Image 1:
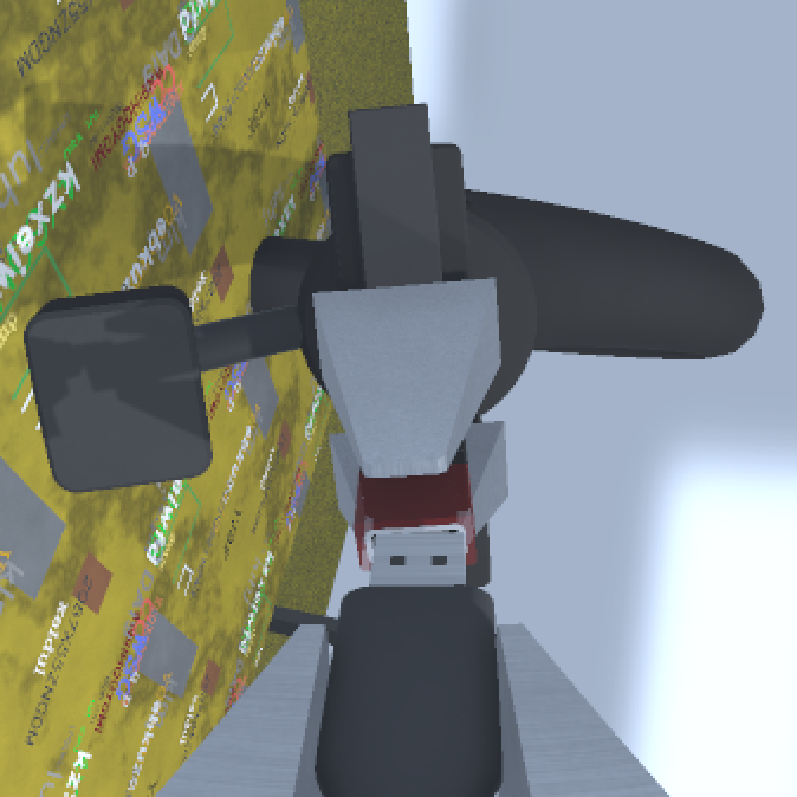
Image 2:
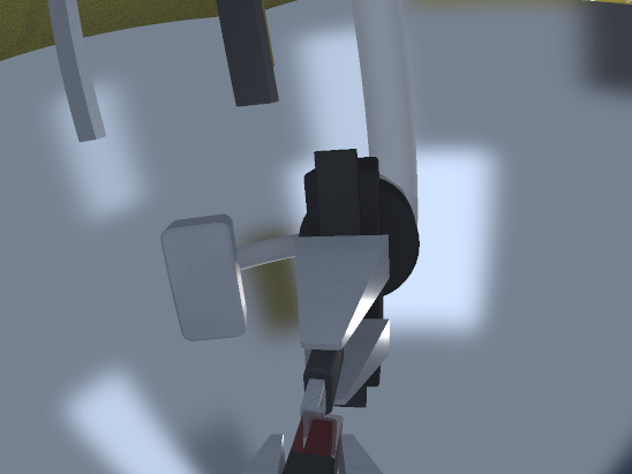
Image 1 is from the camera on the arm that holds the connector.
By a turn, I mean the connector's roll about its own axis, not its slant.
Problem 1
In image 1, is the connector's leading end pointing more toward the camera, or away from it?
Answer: Away
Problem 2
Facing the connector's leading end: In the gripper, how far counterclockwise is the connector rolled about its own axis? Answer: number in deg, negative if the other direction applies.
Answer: -3
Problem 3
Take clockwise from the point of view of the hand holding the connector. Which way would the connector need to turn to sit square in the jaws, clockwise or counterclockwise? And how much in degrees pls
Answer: Clockwise, 3°
